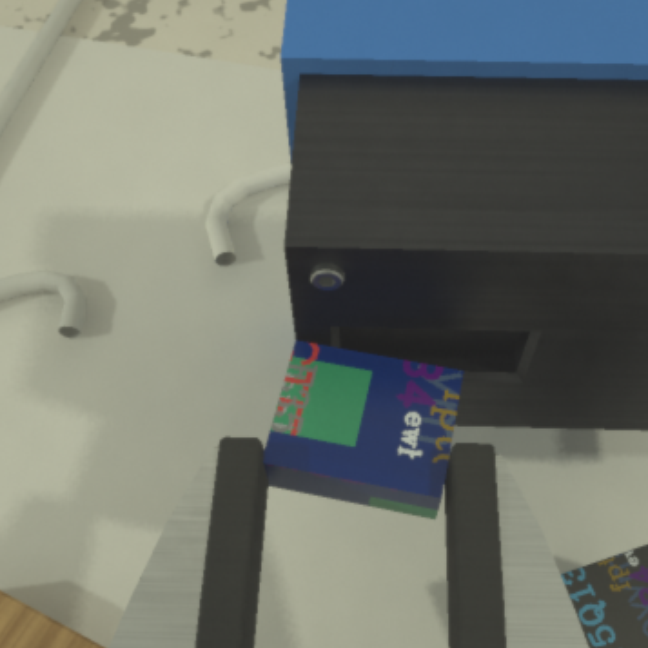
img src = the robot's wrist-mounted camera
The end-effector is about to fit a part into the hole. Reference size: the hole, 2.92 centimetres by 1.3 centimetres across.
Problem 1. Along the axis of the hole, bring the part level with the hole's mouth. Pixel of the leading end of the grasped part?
x=378, y=356
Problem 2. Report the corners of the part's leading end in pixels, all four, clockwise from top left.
x=295, y=340, x=463, y=370, x=456, y=399, x=299, y=370
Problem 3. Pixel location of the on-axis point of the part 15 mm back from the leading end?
x=358, y=457
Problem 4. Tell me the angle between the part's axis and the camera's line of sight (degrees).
62.3
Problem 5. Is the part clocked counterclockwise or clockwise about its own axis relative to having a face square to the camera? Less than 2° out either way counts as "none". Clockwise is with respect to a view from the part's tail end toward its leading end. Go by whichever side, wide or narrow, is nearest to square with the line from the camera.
Counterclockwise
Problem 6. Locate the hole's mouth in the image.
x=431, y=356
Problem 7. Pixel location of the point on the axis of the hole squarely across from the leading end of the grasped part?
x=431, y=371
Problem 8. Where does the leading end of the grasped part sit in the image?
x=378, y=370
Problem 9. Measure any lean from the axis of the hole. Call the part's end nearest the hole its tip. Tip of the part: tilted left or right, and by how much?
Right by 10.5°
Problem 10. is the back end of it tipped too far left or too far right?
left
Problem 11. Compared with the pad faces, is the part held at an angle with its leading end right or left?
Right
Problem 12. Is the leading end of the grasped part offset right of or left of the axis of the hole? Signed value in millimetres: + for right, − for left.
-8.5
